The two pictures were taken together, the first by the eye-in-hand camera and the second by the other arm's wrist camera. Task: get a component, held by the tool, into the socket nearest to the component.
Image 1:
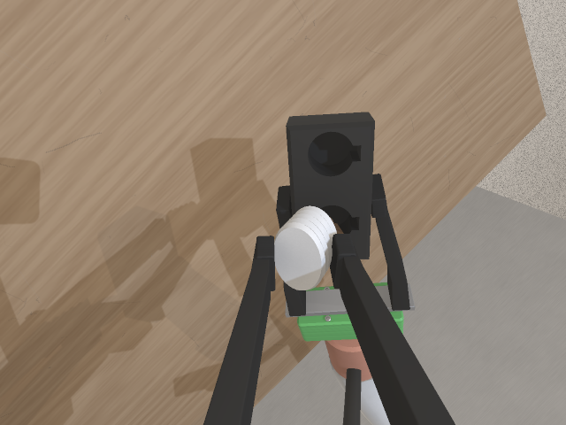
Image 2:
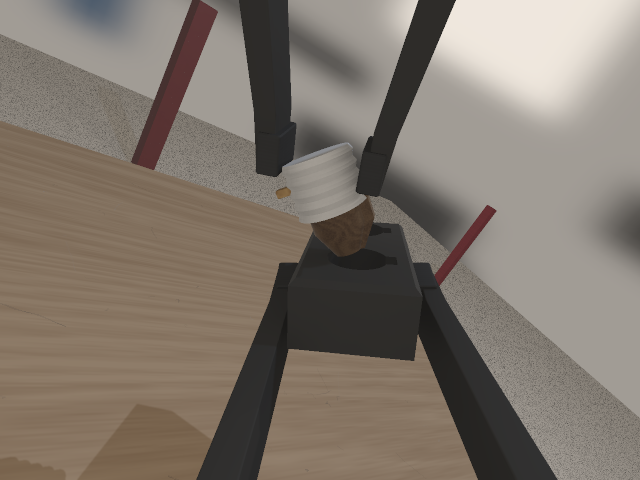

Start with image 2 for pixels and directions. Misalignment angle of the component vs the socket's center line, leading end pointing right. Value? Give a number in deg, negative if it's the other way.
21
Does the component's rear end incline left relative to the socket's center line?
Yes
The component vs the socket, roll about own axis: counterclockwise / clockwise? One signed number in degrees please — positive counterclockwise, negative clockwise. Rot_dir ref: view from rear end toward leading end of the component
-4
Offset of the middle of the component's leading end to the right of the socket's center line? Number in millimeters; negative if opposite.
-3.6
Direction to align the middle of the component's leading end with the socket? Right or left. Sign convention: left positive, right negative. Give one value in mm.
-3.6
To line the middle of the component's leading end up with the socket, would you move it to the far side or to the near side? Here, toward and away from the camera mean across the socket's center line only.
Near side
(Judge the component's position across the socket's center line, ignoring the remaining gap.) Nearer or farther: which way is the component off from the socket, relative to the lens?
Farther
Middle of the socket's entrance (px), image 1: (331, 224)
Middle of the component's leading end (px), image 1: (325, 223)
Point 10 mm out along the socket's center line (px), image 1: (332, 232)
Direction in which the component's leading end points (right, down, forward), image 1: [0.44, -0.43, 0.79]
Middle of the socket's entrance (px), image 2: (357, 258)
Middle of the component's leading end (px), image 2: (348, 250)
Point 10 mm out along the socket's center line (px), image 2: (359, 234)
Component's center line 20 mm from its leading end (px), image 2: (332, 204)
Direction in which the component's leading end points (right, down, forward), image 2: [0.33, 0.91, 0.26]
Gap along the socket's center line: 2.0 mm
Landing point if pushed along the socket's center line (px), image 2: (348, 255)
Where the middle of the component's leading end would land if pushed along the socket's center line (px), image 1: (325, 221)
